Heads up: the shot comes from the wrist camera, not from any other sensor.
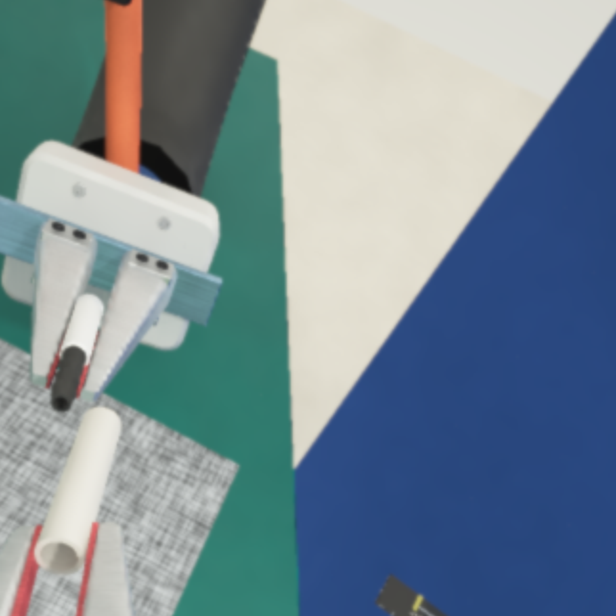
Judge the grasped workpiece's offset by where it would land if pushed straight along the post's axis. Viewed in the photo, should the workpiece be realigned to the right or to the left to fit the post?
Left
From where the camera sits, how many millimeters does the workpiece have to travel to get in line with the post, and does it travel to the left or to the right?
11 mm, to the left
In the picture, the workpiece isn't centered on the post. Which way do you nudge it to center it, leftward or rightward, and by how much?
Leftward, 11 mm
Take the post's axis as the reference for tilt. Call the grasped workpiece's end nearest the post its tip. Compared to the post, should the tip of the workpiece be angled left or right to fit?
Left.
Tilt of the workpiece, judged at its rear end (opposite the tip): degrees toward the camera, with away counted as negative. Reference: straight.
-2°
